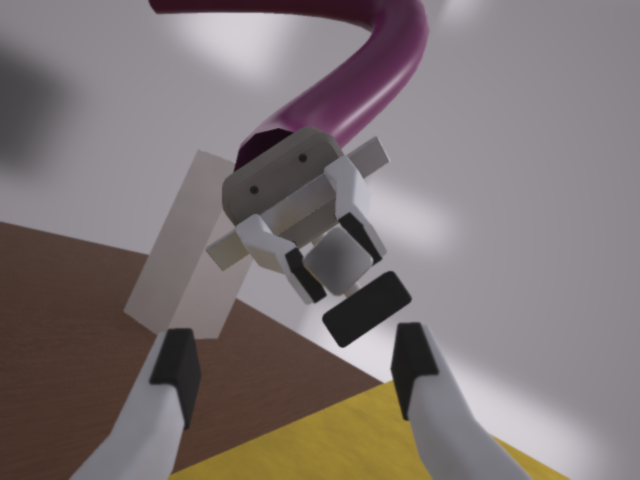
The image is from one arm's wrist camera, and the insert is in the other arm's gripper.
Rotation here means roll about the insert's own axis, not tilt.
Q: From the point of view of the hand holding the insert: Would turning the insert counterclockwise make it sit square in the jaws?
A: Yes
